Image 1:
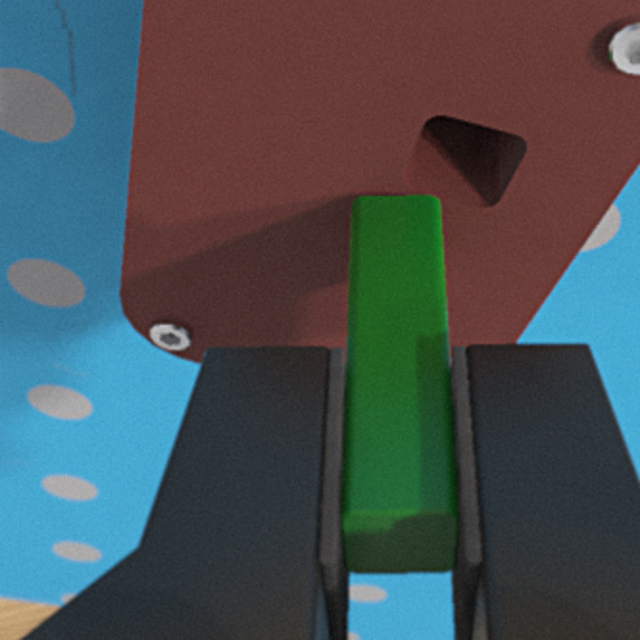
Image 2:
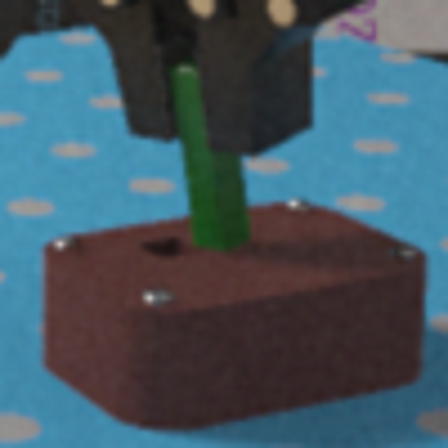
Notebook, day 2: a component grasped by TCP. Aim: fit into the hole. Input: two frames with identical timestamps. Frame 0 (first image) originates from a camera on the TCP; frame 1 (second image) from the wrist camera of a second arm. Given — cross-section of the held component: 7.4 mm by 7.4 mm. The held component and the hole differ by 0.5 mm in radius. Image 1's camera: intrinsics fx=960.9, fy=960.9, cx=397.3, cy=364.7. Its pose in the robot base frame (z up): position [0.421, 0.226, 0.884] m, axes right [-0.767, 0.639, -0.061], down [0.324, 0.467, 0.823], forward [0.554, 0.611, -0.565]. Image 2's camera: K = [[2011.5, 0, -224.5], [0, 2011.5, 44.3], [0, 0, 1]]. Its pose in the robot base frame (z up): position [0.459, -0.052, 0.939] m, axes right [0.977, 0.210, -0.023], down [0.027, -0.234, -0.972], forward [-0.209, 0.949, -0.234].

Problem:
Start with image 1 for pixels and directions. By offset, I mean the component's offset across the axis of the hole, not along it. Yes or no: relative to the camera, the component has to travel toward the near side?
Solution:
Yes

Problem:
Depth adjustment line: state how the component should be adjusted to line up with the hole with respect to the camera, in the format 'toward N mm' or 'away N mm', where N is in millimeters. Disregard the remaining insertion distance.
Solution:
toward 7.1 mm

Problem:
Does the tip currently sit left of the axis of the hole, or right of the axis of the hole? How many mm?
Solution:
left, 5.2 mm

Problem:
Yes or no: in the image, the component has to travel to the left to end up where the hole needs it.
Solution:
No

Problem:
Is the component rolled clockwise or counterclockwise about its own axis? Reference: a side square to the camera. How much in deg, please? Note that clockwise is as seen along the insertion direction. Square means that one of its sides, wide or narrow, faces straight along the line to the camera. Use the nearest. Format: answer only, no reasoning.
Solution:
0°

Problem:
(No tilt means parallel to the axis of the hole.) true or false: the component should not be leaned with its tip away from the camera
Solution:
true

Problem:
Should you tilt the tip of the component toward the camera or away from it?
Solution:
toward

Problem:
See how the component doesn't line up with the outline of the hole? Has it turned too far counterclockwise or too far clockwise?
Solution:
counterclockwise

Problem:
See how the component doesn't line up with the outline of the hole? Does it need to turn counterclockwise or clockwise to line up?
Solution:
clockwise

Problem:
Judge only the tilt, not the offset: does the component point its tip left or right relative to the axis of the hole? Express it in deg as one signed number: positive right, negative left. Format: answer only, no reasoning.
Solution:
-4

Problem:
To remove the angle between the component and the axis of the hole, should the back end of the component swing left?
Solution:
yes

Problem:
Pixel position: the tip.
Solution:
(396, 229)

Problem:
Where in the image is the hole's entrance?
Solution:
(463, 163)

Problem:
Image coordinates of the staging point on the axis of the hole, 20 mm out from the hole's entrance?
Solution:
(456, 373)

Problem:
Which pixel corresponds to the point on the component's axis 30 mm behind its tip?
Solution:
(399, 531)

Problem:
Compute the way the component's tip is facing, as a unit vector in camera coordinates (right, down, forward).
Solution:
[-0.01, -0.74, 0.68]

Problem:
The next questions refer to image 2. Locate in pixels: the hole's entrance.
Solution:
(169, 247)

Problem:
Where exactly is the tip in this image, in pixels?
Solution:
(222, 241)

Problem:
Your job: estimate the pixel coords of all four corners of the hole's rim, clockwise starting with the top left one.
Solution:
(134, 243), (177, 236), (205, 251), (161, 259)

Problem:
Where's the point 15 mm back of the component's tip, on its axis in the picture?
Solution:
(212, 156)

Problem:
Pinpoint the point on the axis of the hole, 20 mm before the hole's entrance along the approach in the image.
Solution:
(172, 131)

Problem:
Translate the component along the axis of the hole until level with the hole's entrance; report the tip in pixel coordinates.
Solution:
(222, 246)

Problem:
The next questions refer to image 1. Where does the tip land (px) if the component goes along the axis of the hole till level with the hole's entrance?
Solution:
(396, 221)

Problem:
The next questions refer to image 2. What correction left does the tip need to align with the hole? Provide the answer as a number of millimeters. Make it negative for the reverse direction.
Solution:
8.5

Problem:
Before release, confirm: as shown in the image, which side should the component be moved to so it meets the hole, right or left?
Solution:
Left

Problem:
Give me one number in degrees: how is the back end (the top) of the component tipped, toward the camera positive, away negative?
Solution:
+4°

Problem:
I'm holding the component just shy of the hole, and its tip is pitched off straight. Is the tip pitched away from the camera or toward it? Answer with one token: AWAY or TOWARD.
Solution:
AWAY
